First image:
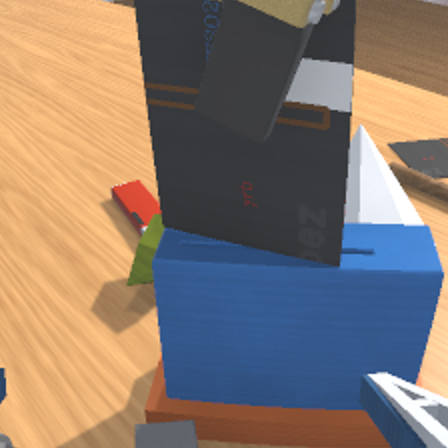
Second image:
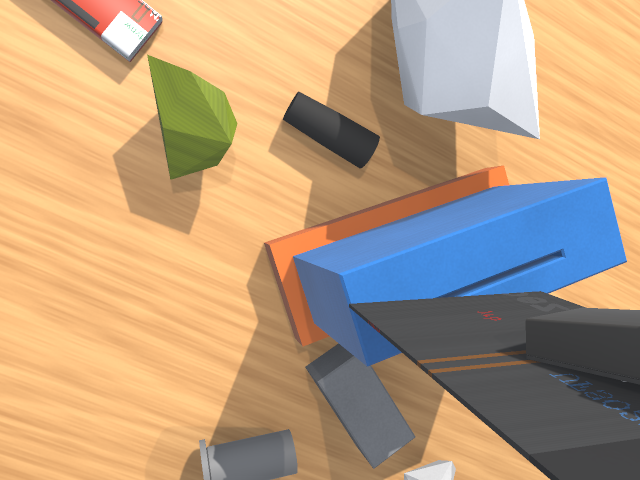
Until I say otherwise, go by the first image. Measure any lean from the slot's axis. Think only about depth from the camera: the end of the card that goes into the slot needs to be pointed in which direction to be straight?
Toward the camera
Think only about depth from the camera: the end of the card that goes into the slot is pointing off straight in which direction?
Away from the camera
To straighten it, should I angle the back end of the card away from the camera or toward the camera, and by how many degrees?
Away from the camera, 5 degrees
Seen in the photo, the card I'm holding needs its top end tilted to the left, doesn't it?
No
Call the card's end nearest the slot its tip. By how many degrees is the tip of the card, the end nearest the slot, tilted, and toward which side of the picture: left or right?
2° to the right
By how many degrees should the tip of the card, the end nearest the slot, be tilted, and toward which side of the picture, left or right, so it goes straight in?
2° to the left
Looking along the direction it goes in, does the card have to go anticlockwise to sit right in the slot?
Yes
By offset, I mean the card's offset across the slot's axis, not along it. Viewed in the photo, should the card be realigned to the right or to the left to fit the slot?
Right
